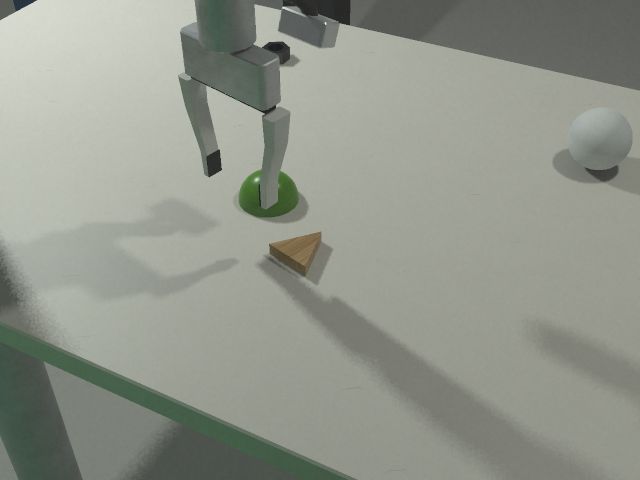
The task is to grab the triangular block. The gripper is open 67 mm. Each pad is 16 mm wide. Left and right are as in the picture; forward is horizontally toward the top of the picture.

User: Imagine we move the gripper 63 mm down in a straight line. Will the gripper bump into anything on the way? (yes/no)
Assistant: yes
